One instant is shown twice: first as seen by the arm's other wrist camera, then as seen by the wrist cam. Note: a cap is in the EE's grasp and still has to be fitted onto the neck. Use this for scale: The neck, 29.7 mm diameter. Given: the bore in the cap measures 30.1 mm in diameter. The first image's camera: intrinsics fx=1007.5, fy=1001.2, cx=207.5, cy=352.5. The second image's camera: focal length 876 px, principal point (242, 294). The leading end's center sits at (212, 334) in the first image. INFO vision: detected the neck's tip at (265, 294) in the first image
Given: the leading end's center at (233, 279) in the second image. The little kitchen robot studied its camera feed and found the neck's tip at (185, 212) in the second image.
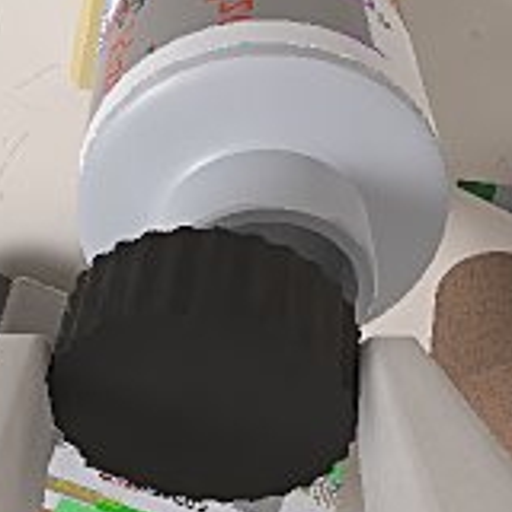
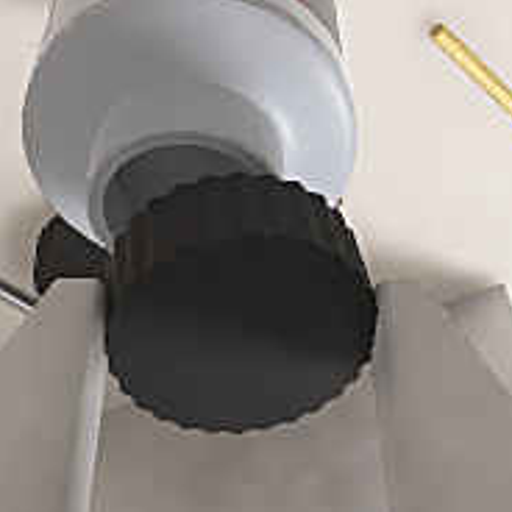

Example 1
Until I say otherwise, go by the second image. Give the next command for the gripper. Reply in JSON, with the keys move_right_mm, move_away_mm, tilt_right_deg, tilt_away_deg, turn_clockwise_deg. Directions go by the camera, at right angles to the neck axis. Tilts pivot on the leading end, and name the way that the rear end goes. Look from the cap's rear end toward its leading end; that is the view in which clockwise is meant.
{"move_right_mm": -7.2, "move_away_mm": -2.7, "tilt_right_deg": -6, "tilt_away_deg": 5, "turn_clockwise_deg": 0}

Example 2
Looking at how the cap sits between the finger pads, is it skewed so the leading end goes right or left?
left
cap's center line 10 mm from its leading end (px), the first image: (202, 398)
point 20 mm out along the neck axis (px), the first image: (272, 407)
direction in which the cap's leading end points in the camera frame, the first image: [0.12, -0.76, 0.64]
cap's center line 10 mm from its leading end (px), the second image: (241, 328)
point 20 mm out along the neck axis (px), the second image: (178, 311)
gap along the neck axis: 11 mm
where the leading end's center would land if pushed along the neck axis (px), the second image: (234, 228)
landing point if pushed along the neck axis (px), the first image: (212, 276)
